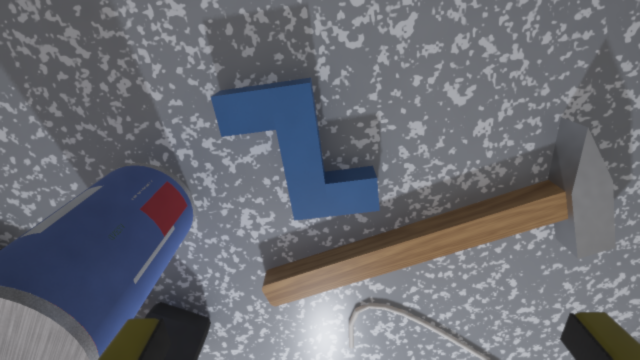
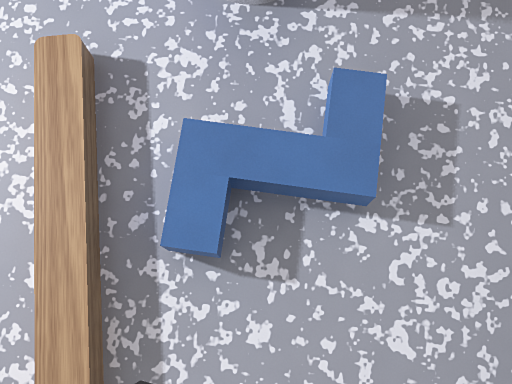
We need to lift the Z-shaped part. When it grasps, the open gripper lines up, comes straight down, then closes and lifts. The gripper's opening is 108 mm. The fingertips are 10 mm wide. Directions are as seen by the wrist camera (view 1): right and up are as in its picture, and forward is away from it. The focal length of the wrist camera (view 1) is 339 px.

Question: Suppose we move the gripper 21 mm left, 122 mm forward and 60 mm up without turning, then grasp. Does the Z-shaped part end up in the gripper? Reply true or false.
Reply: true
